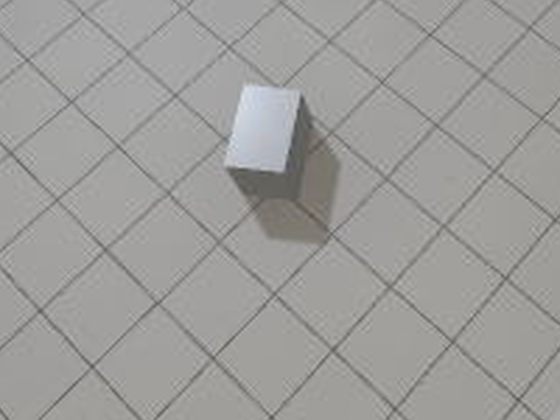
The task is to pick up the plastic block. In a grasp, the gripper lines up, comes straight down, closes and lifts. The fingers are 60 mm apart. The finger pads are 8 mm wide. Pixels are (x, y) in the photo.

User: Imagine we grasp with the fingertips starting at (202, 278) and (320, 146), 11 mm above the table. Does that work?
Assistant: No
